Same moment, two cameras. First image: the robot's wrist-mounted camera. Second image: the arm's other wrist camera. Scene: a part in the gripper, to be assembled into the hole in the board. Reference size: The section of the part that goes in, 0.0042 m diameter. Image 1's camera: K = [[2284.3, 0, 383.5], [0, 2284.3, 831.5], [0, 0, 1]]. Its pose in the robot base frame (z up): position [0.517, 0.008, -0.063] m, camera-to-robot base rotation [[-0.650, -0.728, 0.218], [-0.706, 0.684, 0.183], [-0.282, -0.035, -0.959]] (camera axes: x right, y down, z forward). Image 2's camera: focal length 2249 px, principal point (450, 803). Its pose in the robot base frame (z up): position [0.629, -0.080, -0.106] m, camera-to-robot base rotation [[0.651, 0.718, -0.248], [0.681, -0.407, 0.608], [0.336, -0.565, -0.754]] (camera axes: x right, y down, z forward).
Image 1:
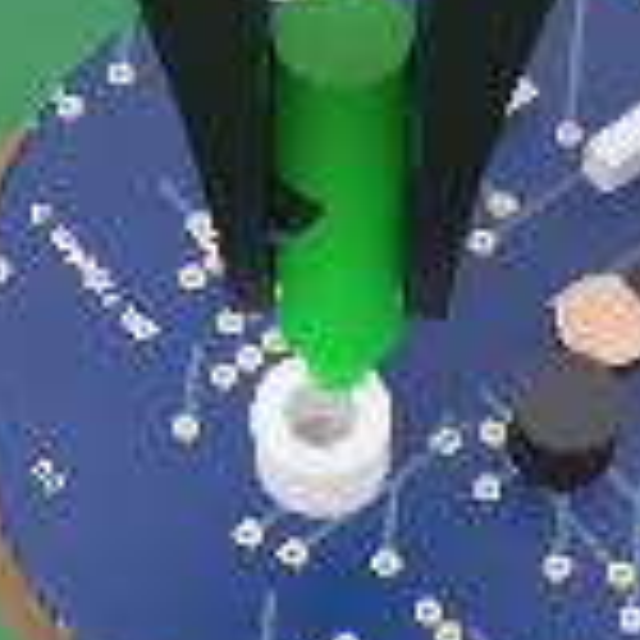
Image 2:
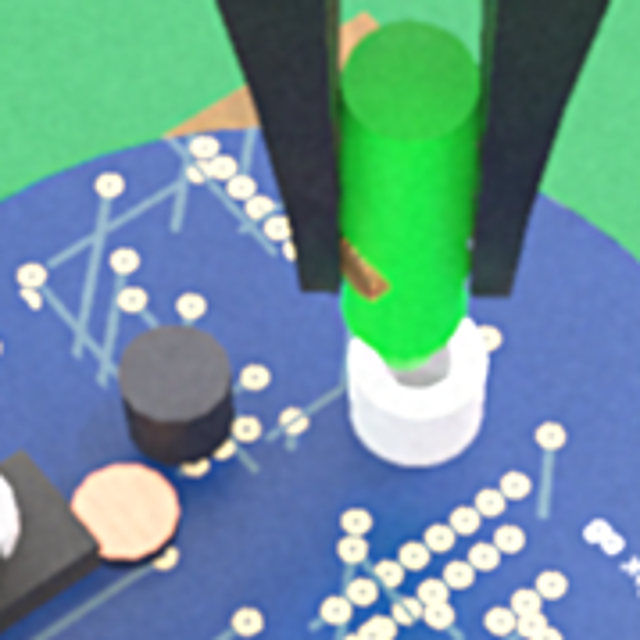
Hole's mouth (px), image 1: (321, 412)
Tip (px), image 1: (338, 366)
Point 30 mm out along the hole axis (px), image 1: (319, 139)
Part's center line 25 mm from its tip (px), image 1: (341, 86)
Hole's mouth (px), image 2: (418, 358)
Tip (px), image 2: (403, 341)
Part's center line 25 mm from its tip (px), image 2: (409, 122)
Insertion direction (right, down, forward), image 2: [-0.04, 0.37, 0.93]
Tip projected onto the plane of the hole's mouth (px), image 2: (402, 374)
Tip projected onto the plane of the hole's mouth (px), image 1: (338, 395)

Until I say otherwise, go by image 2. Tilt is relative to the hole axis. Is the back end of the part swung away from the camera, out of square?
No

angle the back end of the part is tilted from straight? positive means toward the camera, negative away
+7°

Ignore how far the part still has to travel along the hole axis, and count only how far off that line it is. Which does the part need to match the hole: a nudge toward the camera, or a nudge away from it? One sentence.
It needs a nudge away from the camera.

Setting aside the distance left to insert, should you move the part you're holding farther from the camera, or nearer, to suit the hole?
Farther

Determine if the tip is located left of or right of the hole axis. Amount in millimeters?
Left, 1.0 mm

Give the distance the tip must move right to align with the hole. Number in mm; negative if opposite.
+1.0
